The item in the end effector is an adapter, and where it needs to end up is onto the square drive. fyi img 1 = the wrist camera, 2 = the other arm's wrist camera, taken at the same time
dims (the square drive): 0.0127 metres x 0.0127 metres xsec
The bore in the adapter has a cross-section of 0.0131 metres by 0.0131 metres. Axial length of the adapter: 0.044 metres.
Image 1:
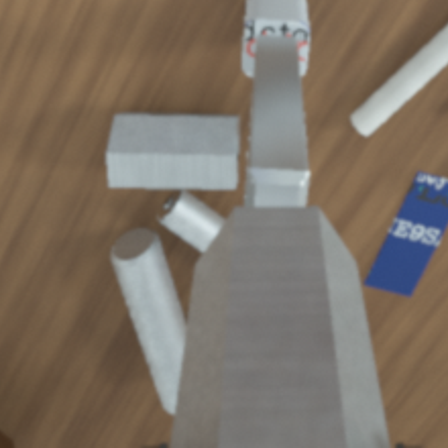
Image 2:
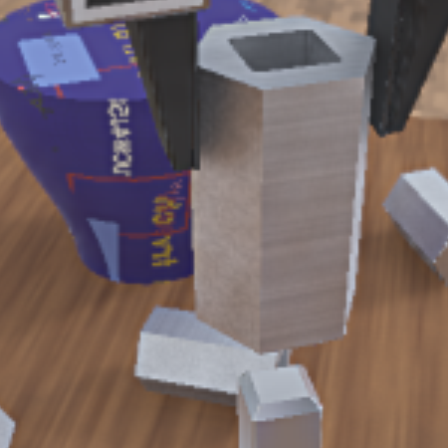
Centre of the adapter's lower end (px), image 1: [276, 262]
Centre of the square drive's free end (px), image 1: [276, 202]
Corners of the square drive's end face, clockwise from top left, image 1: [251, 179], [304, 182], [299, 224], [248, 221]
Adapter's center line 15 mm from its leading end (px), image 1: [277, 343]
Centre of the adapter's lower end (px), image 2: [276, 304]
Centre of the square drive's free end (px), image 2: [279, 384]
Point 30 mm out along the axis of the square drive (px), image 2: [281, 240]
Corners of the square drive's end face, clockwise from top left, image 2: [243, 370], [299, 361], [316, 398], [257, 408]
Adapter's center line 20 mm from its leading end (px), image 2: [279, 200]
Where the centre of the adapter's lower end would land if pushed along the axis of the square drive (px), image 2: [276, 378]
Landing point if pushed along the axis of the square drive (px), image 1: [275, 195]
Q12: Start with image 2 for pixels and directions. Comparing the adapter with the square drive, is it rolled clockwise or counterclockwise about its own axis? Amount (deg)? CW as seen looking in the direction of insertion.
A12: 4° counterclockwise
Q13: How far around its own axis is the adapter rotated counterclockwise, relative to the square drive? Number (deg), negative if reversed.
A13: 4
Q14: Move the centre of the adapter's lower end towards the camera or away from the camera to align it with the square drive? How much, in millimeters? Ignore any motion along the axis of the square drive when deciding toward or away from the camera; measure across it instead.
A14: 1 mm towards
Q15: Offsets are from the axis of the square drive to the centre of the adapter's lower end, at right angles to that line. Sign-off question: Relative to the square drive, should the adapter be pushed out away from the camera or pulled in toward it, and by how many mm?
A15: In toward the camera, 1 mm
